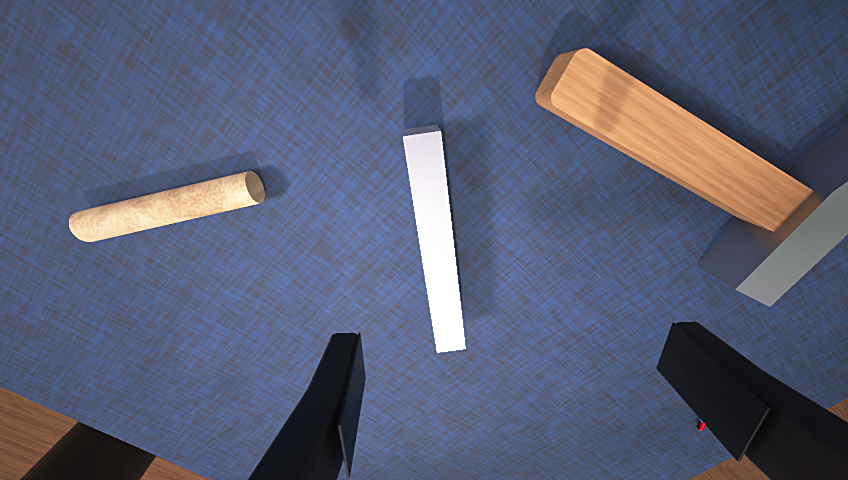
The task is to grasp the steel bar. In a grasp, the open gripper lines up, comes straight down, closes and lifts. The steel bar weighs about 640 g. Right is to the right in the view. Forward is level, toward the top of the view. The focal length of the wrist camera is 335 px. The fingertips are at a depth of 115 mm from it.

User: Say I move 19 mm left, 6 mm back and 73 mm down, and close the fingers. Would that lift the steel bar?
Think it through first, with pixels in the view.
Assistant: Open fingertips: [346, 268] and [535, 263]
Their height above the table: 39 mm
Way in: clear.
Between the pads: nothing. They close 7 mm short of it.
Answer: No

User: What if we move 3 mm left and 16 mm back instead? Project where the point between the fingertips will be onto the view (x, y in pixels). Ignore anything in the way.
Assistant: [502, 385]

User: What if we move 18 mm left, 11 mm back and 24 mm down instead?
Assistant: [452, 331]
